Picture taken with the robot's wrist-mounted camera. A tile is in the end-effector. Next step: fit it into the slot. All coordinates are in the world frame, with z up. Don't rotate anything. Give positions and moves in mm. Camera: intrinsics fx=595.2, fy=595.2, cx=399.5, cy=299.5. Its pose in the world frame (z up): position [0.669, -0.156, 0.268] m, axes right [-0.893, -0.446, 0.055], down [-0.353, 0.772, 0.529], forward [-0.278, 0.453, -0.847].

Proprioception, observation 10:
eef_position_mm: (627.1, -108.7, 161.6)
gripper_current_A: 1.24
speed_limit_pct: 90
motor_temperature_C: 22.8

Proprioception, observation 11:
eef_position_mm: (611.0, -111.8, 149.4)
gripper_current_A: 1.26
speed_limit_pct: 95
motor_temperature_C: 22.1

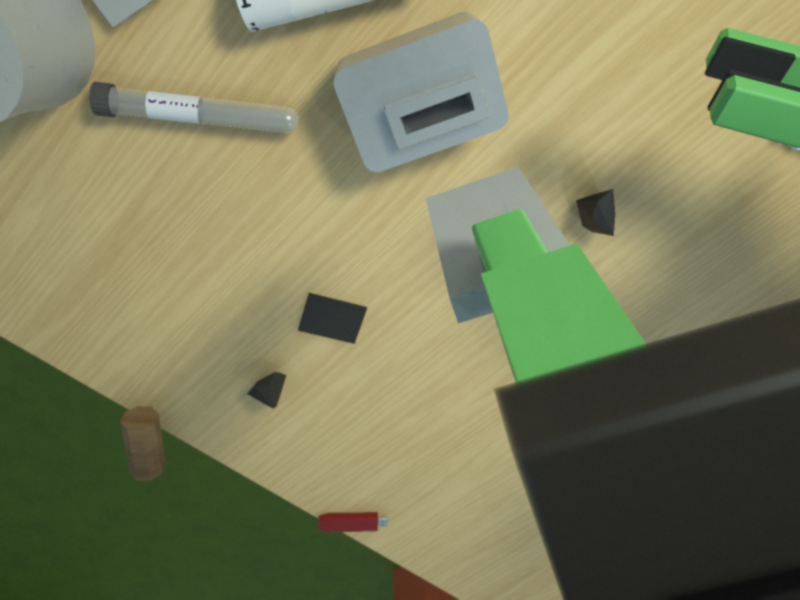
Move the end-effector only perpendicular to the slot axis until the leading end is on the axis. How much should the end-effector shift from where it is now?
(4.8, -2.3, 0.0)
